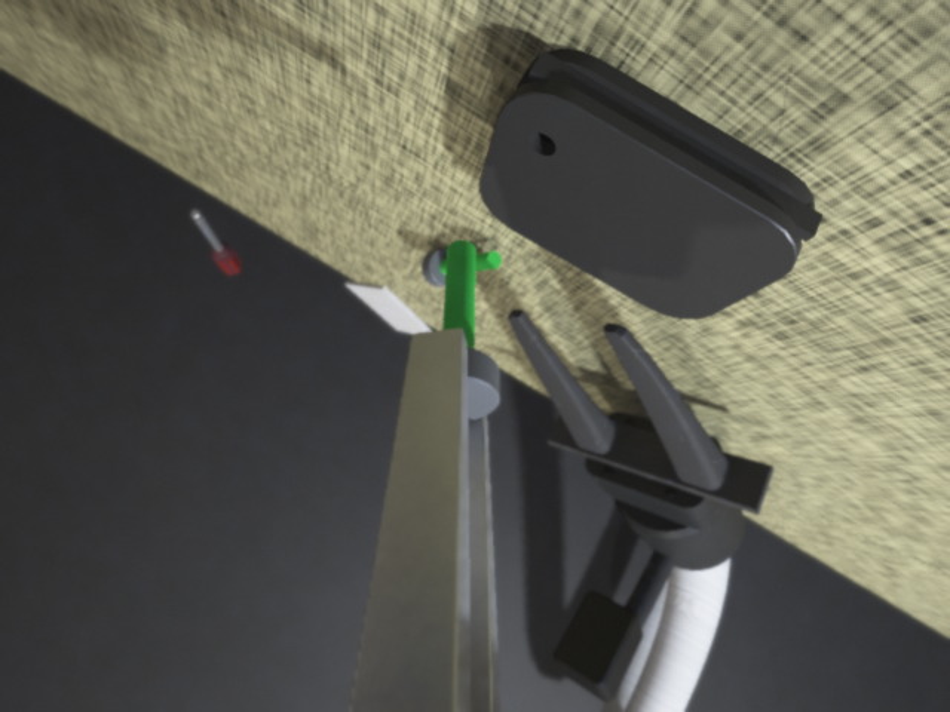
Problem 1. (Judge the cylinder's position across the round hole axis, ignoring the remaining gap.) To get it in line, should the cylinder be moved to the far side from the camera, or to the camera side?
To the camera side, 9.5 mm.
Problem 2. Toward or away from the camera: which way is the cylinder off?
Away from the camera
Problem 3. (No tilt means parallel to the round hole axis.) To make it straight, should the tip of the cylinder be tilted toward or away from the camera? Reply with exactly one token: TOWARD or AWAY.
TOWARD
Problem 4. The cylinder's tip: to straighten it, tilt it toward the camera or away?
Toward, by 26°.
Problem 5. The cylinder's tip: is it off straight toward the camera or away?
Away, by 26°.
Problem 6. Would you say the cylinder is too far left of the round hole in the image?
Yes
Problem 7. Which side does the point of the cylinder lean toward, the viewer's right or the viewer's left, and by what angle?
The viewer's left, 20°
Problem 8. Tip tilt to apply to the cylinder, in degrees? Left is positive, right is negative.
-20°
